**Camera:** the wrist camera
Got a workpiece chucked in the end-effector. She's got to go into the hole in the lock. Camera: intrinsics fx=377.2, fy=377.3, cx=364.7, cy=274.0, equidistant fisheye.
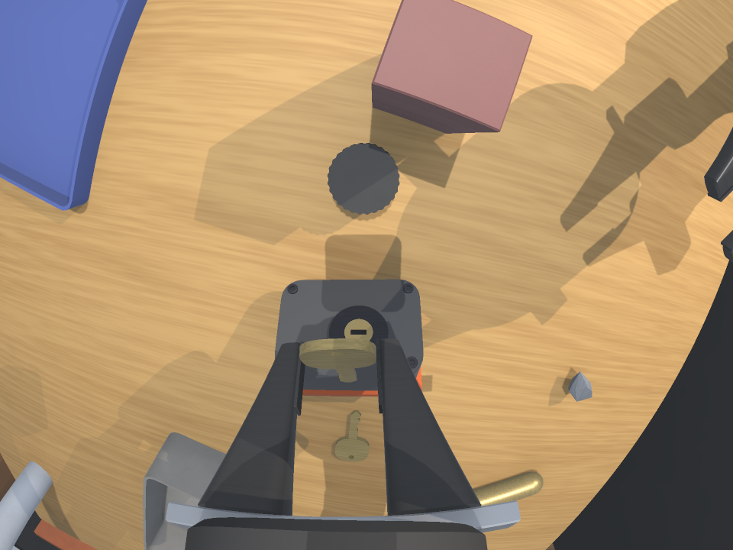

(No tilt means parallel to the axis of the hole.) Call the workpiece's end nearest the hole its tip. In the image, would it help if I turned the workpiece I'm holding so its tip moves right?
No
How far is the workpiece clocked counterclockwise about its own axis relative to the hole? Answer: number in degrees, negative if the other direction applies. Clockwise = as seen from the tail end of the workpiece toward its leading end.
2
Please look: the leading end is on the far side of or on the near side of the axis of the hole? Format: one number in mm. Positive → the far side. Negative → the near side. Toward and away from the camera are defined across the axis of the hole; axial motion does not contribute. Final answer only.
-23.3
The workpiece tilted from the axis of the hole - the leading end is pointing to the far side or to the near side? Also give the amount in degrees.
far side, 3°
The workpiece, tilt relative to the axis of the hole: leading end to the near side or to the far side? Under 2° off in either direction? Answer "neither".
far side
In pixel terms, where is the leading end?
(348, 379)
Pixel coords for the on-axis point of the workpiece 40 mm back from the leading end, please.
(337, 353)
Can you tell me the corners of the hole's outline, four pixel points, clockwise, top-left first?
(350, 329), (366, 329), (366, 334), (350, 334)
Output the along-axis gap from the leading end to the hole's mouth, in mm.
6.3 mm
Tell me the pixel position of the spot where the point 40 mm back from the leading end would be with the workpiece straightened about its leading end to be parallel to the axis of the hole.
(340, 346)
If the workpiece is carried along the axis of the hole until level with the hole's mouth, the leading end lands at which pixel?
(349, 383)
